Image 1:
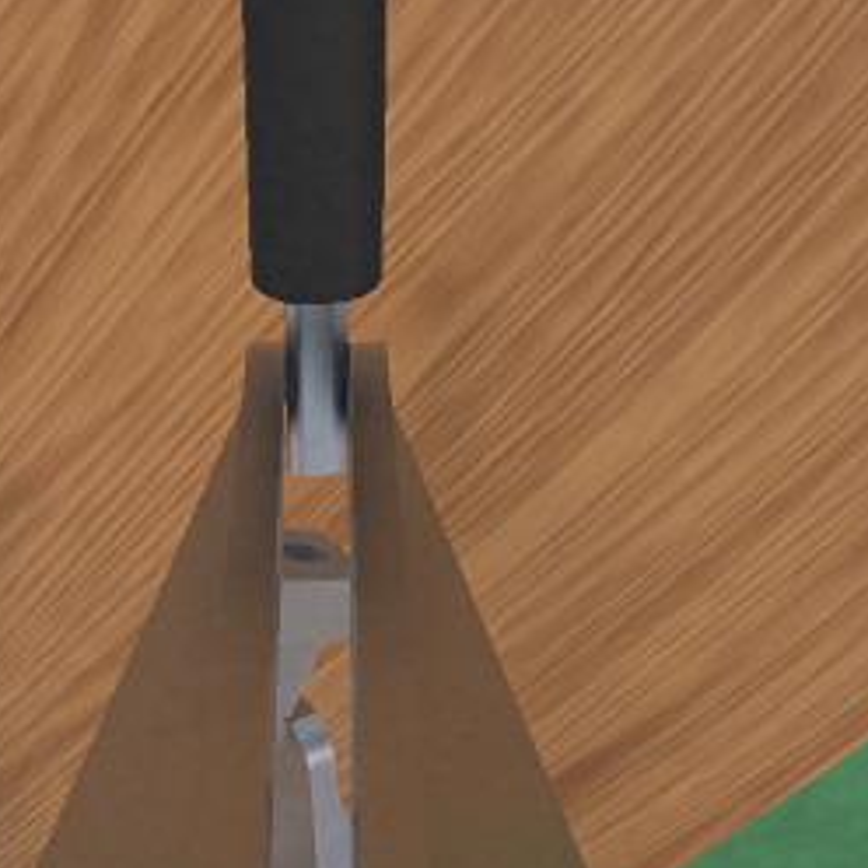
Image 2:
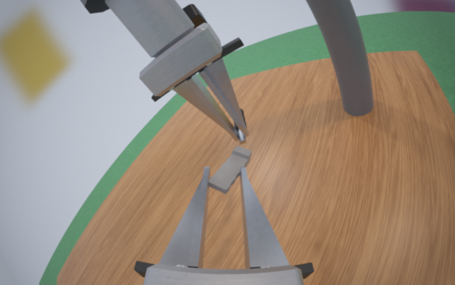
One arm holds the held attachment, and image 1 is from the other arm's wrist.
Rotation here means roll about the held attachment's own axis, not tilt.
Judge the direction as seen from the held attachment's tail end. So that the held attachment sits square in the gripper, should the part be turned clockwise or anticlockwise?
Anticlockwise
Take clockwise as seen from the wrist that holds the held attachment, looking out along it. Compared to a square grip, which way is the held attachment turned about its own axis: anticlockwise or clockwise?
Clockwise
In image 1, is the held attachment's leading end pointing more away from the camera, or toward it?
Toward
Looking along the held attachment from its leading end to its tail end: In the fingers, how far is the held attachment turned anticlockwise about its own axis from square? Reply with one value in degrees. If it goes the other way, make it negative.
6
